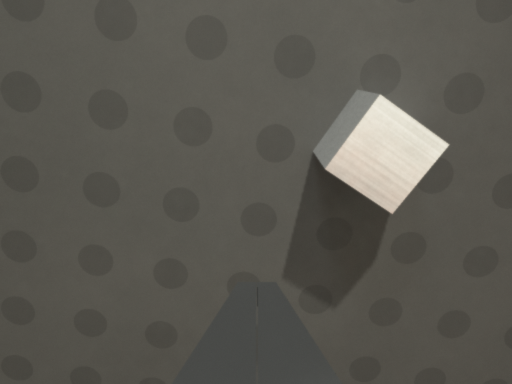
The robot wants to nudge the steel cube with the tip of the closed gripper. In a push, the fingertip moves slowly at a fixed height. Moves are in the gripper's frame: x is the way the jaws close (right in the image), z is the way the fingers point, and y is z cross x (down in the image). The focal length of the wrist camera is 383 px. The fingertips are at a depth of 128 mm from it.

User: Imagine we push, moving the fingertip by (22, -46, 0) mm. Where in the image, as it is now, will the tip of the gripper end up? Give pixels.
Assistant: (330, 155)

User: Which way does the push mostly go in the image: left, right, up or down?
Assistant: up

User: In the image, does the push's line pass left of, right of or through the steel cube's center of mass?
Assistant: Left of it

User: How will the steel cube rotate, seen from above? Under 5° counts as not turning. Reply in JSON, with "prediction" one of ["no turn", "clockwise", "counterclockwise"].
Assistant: {"prediction": "clockwise"}

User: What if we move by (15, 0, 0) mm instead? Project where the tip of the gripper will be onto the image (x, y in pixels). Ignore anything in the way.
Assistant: (300, 290)
